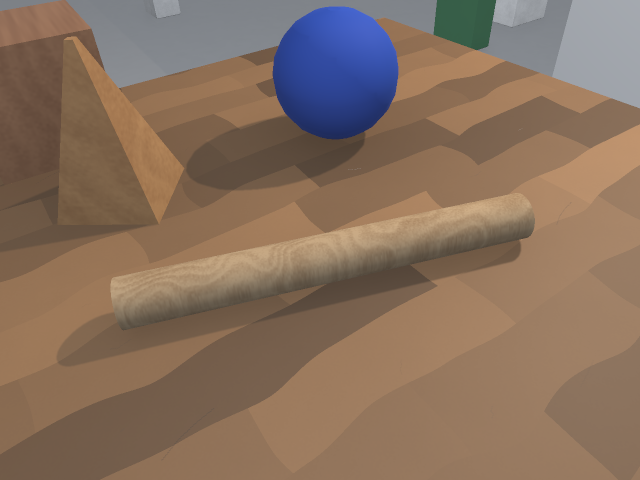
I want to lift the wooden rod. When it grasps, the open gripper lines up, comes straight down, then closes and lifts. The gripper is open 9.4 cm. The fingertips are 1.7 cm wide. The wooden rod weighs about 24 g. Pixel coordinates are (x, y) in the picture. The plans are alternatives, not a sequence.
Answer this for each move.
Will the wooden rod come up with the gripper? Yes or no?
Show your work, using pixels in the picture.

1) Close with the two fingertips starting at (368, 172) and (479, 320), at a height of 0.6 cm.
Way in: clear.
The fingers overlap it by 1.2 cm from their tips.
Width at the pads: 1.7 cm
Once gripped, the pads press on it head-on.
Weight: about 24 g
Center of mass: (334, 256), 3.5 cm horizontally from the middle of where it's gripped
The pads can hold that.
Answer: Yes

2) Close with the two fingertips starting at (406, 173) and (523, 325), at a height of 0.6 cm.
Way in: clear.
The fingers overlap it by 1.2 cm from their tips.
Width at the pads: 1.7 cm
Once gripped, the pads press on it head-on.
Weight: about 24 g
Center of mass: (334, 256), 4.8 cm horizontally from the middle of where it's gripped
The pads can hold that.
Answer: Yes

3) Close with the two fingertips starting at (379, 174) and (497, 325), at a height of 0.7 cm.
Way in: clear.
The fingers overlap it by 1.1 cm from their tips.
Width at the pads: 1.7 cm
Once gripped, the pads press on it head-on.
Weight: about 24 g
Center of mass: (334, 256), 3.8 cm horizontally from the middle of where it's gripped
The pads can hold that.
Answer: Yes
